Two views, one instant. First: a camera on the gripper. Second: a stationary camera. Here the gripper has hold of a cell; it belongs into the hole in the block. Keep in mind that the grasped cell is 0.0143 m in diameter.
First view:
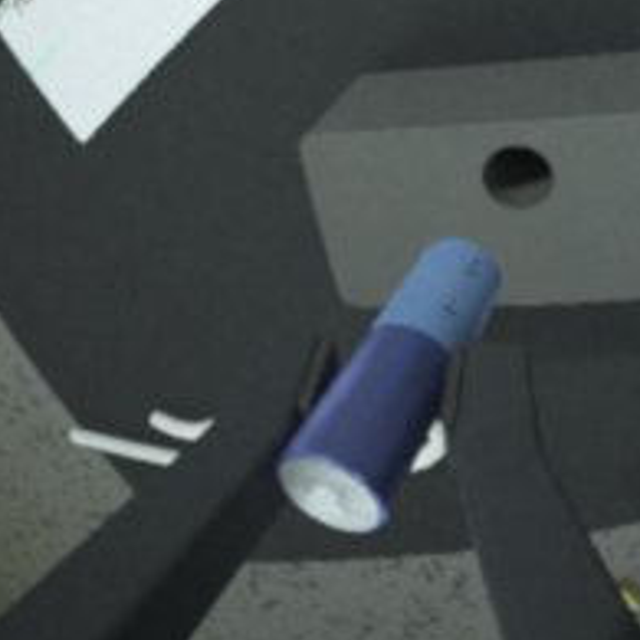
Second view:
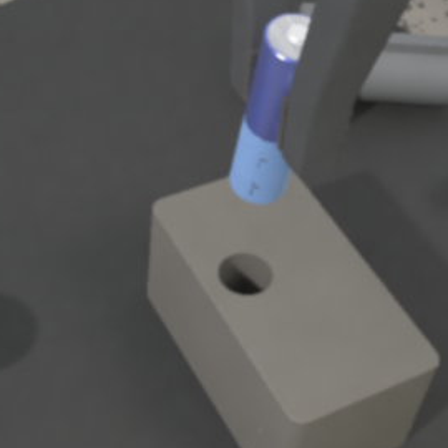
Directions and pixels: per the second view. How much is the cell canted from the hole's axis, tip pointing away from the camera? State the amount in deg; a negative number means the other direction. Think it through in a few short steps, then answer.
Tip at (257, 181)
50 mm back along its center line: (298, 37)
If it were straight, that would be at (286, 14)
The difference has a component of 17.9 px toward the camera
At about 2.88 px/mm, that's 17.9 / 2.88 = 6.2 mm
Its tail end leans asin(6.2 / 50) = 7° that way, so its tip points away from the camera
So: 7
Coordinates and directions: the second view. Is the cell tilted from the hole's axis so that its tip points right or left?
left
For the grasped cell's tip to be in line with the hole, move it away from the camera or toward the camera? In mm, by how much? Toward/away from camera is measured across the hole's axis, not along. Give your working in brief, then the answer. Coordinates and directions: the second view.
The second view: tip at (257, 181), hole at (245, 273)
The first view: tip at (461, 273), hole at (518, 178)
Let g be the gap along the axis, d the offset away from the second view's camera, and s the offset to the right in the second view
s ≈ -0.8 mm
In the second view it looks 23.1 mm out along the axis: 0.65 g + 0.76 d = 23.1
In the first view it looks -5.0 mm across the axis (right is positive): 0.96 d - 0.28 s = -5.0
Solving: g = 41.9 mm, d = -5.4 mm
So: away, 5.4 mm
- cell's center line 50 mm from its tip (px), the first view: (328, 495)
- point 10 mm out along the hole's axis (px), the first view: (512, 200)
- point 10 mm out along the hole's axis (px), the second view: (249, 250)
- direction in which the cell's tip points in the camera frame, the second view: [-0.14, 0.52, 0.84]
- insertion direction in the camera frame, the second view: [-0.09, 0.63, 0.77]
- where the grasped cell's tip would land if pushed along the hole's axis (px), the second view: (240, 288)
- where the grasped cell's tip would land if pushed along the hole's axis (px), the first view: (497, 163)
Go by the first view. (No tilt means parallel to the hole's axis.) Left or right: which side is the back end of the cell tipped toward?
Left
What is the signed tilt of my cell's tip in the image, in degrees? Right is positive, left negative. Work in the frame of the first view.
8°
